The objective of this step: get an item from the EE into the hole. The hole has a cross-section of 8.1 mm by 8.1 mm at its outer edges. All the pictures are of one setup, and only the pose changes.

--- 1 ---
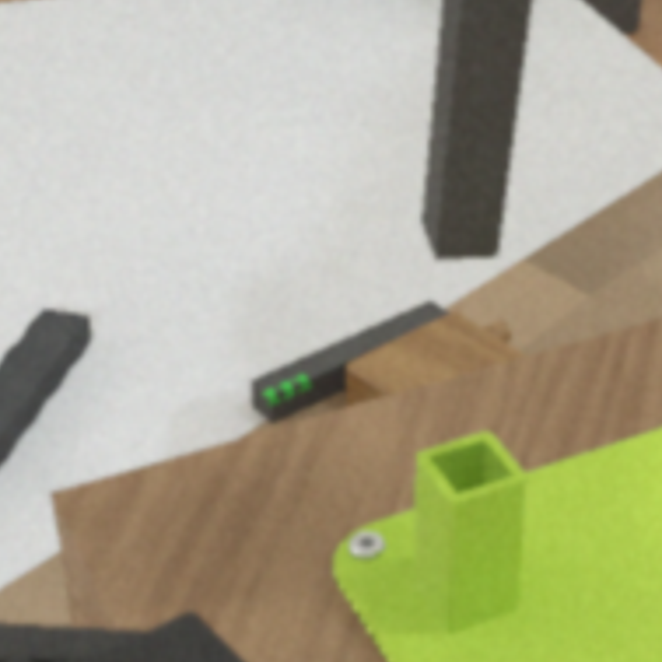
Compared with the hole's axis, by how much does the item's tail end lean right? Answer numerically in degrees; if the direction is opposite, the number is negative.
4
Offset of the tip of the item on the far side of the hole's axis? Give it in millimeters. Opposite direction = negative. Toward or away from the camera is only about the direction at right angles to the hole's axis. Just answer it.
3.6
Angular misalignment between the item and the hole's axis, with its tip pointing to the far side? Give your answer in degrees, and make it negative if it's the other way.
4
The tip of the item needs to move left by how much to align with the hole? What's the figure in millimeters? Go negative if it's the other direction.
-2.2
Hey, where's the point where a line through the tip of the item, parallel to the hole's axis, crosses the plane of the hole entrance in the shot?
(453,447)
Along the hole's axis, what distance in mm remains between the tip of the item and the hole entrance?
30.8 mm

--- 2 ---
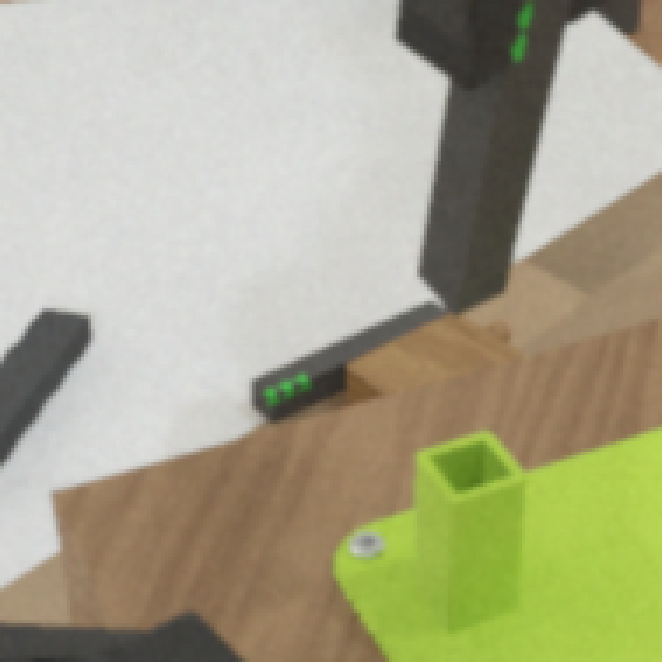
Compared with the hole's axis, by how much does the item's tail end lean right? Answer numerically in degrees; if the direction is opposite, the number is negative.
6
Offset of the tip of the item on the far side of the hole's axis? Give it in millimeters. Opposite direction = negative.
4.0
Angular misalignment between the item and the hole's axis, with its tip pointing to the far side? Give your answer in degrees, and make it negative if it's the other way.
15
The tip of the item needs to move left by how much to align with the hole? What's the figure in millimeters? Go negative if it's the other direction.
-1.9
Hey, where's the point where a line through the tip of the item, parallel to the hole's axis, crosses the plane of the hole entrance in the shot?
(456,445)
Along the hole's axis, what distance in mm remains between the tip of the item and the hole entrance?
24.4 mm

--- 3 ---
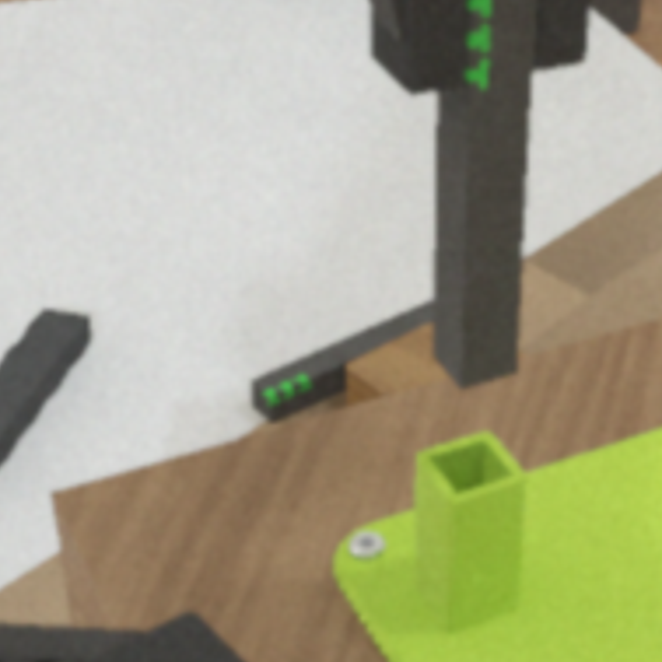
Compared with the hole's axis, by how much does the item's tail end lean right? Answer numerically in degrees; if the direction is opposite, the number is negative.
0
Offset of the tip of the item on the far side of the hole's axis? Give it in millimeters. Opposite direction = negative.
0.0
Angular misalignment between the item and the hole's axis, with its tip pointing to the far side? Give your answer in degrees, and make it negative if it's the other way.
0
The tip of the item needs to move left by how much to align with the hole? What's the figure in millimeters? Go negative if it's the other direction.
0.0
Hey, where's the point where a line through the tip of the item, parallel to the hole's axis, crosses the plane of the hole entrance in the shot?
(471,466)
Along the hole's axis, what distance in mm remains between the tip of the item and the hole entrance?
15.4 mm

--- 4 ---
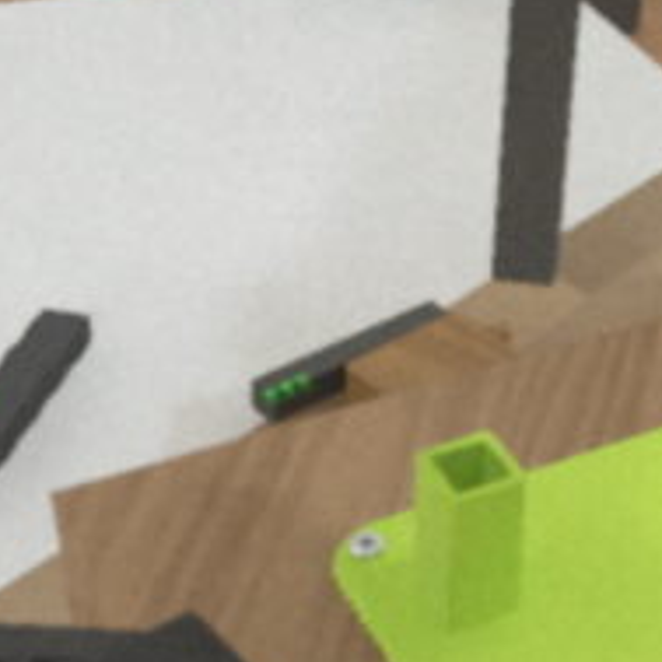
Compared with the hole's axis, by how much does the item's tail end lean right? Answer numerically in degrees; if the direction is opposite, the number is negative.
2
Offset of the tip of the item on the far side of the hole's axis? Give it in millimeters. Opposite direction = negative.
6.8
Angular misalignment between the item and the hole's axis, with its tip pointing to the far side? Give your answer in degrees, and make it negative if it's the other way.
-15
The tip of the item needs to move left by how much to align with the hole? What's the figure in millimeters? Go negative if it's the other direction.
5.5
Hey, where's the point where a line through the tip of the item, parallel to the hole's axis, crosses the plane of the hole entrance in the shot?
(516,433)
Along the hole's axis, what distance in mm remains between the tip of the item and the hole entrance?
24.6 mm

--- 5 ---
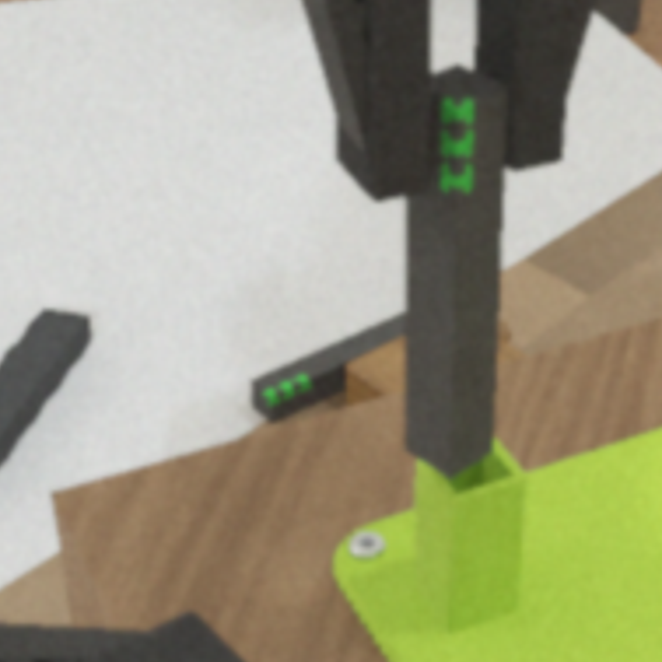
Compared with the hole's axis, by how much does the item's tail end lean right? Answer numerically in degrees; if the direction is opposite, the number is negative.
0
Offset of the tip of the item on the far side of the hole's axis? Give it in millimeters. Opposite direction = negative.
-4.3
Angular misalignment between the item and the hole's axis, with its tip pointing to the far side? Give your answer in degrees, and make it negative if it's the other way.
0
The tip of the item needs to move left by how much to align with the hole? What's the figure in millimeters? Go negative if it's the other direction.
-2.7
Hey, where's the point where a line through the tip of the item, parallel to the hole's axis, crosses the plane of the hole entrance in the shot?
(448,488)
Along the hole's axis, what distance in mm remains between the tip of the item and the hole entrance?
5.4 mm

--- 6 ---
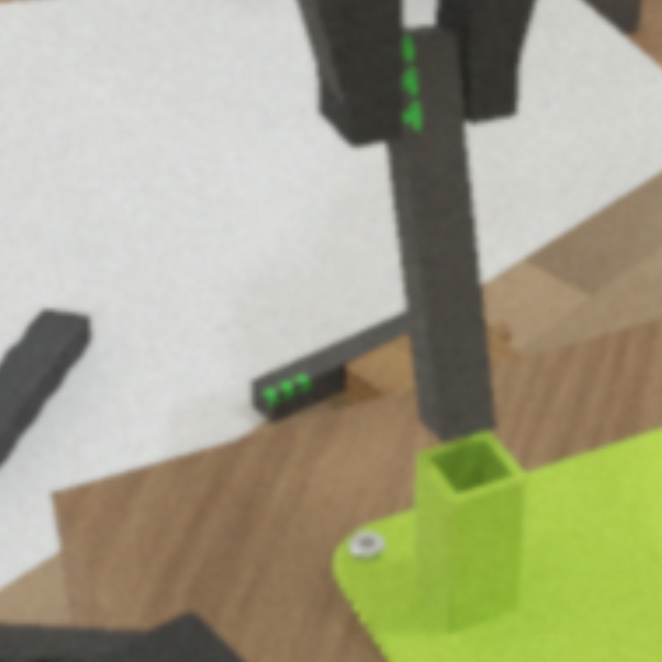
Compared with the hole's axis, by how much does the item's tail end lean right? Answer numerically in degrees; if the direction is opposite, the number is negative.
-7
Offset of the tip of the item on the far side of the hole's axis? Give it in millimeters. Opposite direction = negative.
3.5
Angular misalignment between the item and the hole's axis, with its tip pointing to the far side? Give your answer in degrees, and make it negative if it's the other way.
-15
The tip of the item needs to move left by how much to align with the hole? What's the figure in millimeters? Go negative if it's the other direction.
-1.8
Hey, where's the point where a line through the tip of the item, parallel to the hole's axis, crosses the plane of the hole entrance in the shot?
(457,448)
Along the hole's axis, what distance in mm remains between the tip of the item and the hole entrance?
3.3 mm
